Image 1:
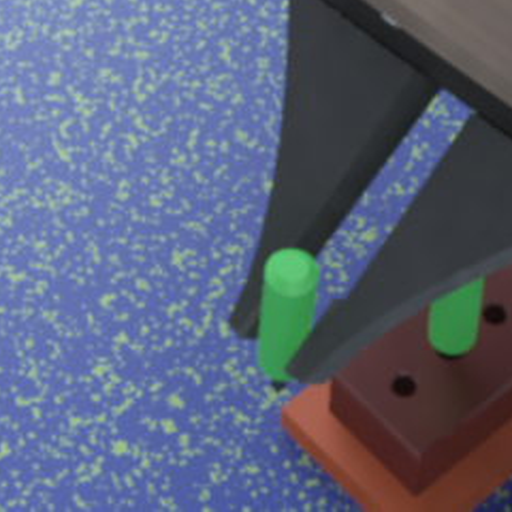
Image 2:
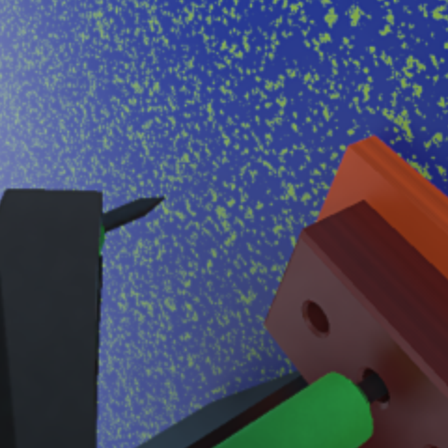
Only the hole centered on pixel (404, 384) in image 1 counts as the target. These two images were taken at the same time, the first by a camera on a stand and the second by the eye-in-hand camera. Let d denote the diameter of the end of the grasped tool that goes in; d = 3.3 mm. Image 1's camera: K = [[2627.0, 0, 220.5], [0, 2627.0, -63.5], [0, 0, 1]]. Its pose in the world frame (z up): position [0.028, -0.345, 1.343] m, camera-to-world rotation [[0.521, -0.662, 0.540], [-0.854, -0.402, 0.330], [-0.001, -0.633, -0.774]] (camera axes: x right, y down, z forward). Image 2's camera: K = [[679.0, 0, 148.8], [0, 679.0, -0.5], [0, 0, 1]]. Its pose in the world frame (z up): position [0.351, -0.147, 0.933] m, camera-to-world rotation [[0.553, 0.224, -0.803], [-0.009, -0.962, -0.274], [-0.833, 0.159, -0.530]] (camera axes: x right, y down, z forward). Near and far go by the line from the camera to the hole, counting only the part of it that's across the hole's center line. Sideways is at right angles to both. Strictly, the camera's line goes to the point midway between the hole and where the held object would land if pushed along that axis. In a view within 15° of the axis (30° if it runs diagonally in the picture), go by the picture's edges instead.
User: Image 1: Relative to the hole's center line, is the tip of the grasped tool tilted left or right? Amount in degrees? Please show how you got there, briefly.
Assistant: Tip at [277, 393]
50 mm back along its center line: [291, 275]
If it were straight, that would be at [281, 261]
The difference has a component of 11.3 px right
At about 5.31 px/mm, that's 11.3 / 5.31 = 2.1 mm
Its back end leans asin(2.1 / 50) = 2° that way, so its tip points left
Final answer: 2° left
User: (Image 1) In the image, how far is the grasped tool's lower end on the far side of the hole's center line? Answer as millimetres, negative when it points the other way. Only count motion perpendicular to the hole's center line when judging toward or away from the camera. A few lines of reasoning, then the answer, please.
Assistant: Image 1: tip at [277, 393], hole at [404, 384]
Image 2: tip at [164, 197], hole at [315, 319]
Let g be the gap along the axis, d the offset away from image 1's camera, and s the offset to the right in image 1
s ≈ -26.0 mm
In image 1 it looks -4.8 mm out along the axis: 0.5 g + 0.87 d + 0.04 s = -4.8
In image 2 it looks 13.0 mm out along the axis: 0.81 g - 0.52 d + 0.26 s = 13.0
Solving: g = 15.8 mm, d = -13.4 mm
Final answer: -13.4
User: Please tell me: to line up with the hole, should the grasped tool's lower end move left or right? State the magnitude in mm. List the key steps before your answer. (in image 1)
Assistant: Tip at [277, 393], hole at [404, 384]
Gap along the axis ≈ 15.7 mm
Pushed straight in, it lands at [276, 431]
Its miss has a component of 124.6 px left
Scale that way ≈ 4.78 px/mm
Offset = 124.6 / 4.78 = 26.1 mm
Final answer: 26.1 mm right
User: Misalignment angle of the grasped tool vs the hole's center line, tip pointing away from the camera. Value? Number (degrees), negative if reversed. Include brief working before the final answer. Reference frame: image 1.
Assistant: If it were straight, the grasped tool would be seen about 29° from end-on
It's seen about 26° from end-on
Its back end leans 29 - 26 = 3° toward the camera, so its tip points away from the camera
Final answer: 3
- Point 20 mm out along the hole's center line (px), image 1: [409, 335]
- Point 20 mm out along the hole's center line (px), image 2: [226, 370]
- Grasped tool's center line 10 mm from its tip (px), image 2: [117, 217]
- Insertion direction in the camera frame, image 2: [0.83, -0.16, 0.53]
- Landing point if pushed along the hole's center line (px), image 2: [230, 172]
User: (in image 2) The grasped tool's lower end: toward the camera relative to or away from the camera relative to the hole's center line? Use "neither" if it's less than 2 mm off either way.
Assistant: Away
